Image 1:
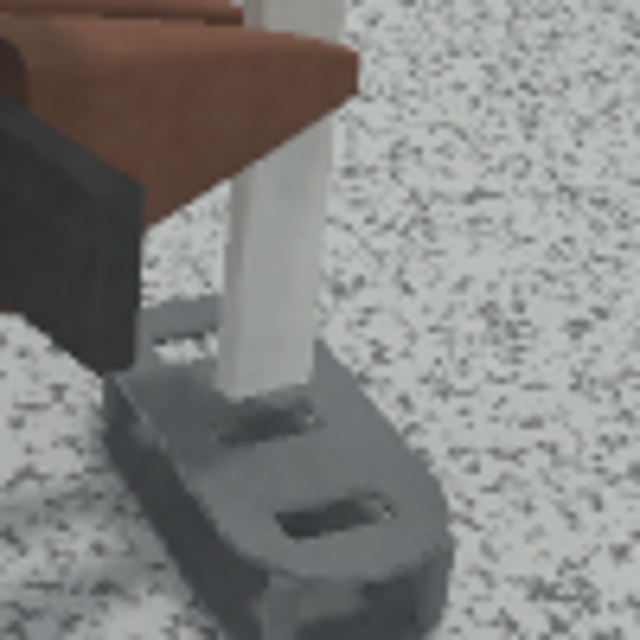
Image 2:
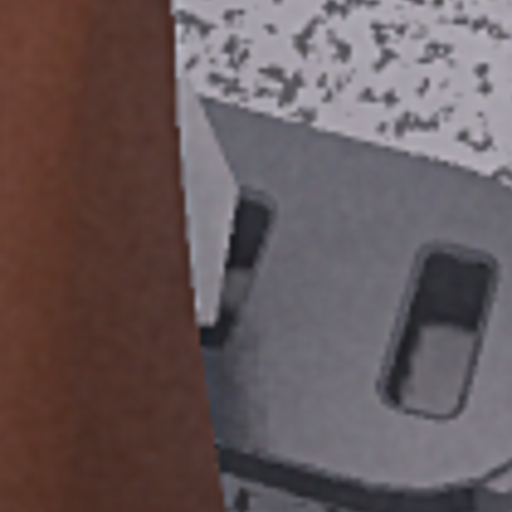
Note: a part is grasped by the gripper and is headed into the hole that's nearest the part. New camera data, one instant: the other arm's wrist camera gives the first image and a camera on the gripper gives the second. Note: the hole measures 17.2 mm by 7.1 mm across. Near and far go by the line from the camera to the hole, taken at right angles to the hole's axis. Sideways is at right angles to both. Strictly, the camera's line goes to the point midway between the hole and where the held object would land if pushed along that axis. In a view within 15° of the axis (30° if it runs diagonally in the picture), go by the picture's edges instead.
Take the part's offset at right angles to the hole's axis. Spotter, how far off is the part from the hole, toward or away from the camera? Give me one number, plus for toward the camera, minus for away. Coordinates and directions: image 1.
+1.6 mm
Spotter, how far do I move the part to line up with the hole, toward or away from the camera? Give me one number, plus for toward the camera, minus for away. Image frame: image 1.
-1.6 mm
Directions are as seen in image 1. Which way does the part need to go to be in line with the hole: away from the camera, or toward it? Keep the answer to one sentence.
It needs to go away from the camera.
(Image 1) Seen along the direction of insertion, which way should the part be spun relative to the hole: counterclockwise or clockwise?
It should be spun clockwise.
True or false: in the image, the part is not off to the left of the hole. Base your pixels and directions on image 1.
False
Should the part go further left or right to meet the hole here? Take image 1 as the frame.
right
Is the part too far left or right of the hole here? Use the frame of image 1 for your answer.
left
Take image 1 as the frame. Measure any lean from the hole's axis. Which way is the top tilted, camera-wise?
Away from the camera.
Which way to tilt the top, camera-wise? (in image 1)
Toward the camera.
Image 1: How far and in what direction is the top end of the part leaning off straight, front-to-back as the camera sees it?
7° away from the camera
